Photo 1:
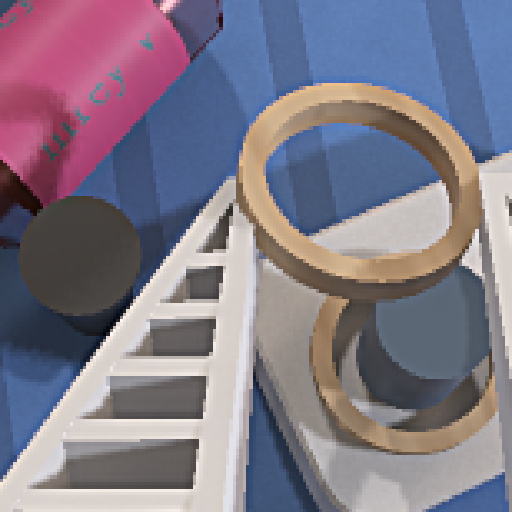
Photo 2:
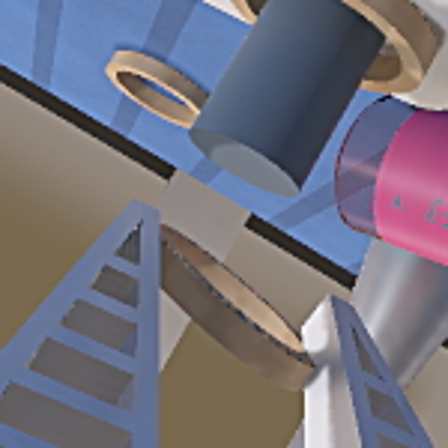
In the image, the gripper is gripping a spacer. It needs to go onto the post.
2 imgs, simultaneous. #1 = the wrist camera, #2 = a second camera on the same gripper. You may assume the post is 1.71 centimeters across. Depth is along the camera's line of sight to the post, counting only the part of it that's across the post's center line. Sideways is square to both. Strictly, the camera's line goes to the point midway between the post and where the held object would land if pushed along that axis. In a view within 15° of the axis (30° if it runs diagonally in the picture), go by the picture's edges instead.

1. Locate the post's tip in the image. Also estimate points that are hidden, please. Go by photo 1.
[437, 318]
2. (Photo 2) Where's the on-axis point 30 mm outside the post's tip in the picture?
[132, 356]
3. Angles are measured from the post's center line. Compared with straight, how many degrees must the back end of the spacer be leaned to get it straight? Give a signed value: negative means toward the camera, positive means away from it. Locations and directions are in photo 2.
-17°
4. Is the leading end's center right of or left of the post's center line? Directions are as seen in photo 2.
right
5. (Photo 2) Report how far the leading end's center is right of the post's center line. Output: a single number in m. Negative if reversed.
0.009
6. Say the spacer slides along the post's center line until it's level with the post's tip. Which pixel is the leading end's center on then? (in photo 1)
[346, 228]
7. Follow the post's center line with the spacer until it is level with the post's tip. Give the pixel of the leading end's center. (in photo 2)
[282, 215]
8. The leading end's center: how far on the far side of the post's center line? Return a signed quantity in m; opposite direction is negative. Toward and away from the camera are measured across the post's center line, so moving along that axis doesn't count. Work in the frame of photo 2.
0.016
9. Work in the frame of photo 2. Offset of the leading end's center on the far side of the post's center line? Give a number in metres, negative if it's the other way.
0.016
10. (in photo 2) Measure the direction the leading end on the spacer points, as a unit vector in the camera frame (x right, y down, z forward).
[0.66, -0.74, -0.13]
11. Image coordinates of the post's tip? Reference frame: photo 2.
[243, 163]
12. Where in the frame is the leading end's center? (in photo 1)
[356, 199]
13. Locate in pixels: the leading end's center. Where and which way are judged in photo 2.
[238, 293]
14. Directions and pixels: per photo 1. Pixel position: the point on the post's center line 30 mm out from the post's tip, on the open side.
[477, 261]
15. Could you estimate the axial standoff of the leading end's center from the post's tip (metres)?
0.013
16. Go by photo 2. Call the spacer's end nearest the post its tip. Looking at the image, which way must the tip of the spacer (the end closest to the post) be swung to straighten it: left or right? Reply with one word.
left
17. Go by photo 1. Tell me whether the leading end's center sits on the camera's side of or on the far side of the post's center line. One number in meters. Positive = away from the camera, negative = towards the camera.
0.006
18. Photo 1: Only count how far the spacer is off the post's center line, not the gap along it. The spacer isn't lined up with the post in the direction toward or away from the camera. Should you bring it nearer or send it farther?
Nearer
